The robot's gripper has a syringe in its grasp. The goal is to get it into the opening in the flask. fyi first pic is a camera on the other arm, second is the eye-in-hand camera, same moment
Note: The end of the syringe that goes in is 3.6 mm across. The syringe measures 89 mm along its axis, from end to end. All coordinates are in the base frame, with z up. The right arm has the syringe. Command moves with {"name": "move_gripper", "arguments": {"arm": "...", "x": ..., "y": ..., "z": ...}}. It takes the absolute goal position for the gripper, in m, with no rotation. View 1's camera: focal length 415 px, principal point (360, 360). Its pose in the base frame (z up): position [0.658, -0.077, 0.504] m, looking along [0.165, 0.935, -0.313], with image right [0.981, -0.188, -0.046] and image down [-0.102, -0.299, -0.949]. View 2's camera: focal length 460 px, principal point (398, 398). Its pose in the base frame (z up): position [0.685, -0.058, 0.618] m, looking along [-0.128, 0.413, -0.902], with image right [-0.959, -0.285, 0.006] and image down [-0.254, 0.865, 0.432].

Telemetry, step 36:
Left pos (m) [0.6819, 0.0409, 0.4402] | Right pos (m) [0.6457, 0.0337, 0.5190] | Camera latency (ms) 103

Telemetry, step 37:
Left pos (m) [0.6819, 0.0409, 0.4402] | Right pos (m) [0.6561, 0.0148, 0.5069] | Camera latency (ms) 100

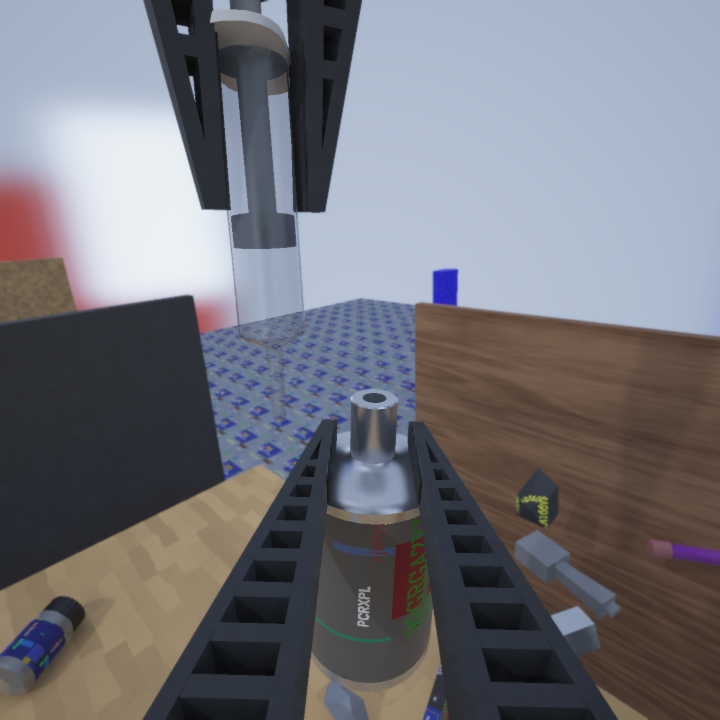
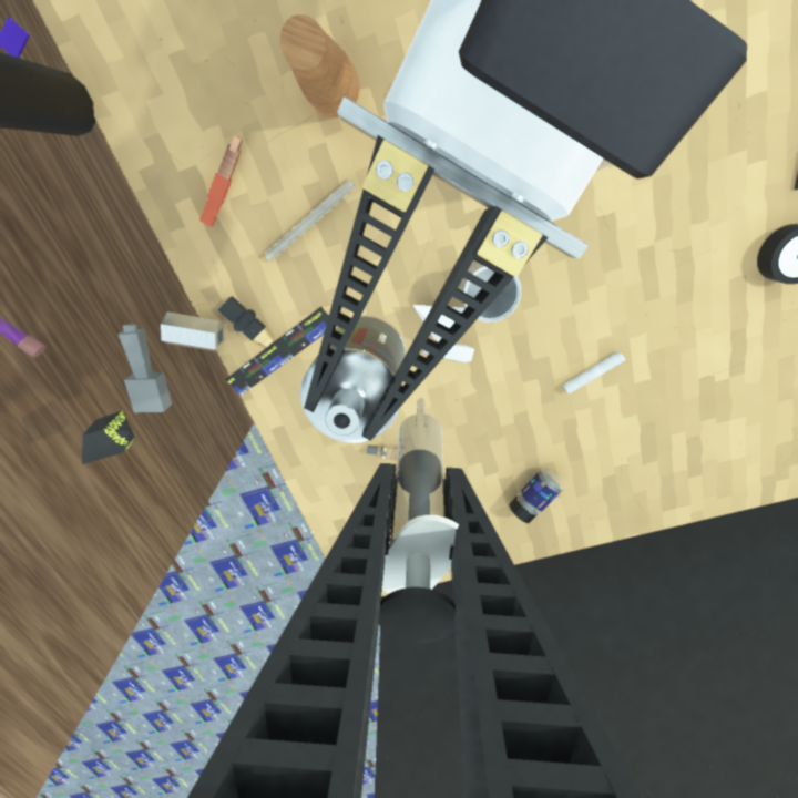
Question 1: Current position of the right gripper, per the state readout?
[0.6561, 0.0148, 0.5069]
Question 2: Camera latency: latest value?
100 ms
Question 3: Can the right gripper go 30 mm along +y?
{"name": "move_gripper", "arguments": {"arm": "right", "x": 0.6561, "y": 0.0448, "z": 0.5069}}
